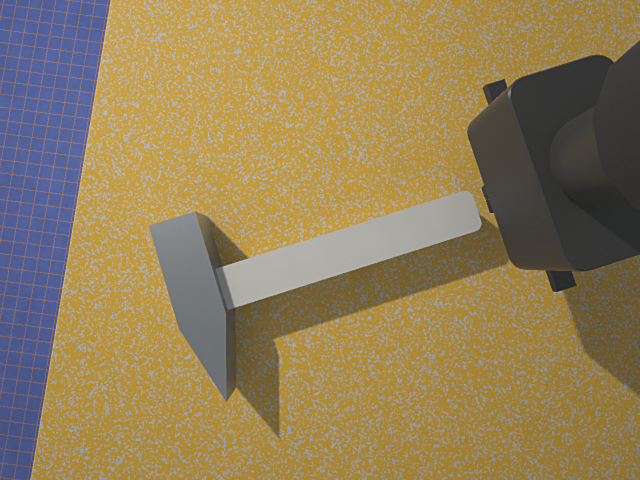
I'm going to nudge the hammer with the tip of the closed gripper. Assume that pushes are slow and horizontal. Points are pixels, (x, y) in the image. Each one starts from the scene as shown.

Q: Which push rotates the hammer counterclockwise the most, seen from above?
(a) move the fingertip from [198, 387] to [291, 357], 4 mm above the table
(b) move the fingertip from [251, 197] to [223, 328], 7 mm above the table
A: (a)

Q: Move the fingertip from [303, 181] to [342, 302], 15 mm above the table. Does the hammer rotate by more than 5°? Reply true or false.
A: true

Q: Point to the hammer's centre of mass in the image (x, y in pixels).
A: [213, 286]

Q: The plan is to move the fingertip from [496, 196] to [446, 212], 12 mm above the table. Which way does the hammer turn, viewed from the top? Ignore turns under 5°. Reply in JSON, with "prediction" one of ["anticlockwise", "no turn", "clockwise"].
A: {"prediction": "no turn"}

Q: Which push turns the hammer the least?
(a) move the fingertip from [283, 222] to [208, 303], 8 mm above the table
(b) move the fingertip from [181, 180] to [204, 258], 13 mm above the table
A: (b)

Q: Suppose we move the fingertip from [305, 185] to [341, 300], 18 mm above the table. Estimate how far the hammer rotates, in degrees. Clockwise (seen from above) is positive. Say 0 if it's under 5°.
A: 33

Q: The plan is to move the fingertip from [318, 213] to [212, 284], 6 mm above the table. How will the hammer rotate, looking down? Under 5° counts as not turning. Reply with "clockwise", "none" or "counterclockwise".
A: clockwise

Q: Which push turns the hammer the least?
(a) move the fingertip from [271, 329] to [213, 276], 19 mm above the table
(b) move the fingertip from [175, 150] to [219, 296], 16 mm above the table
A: (b)
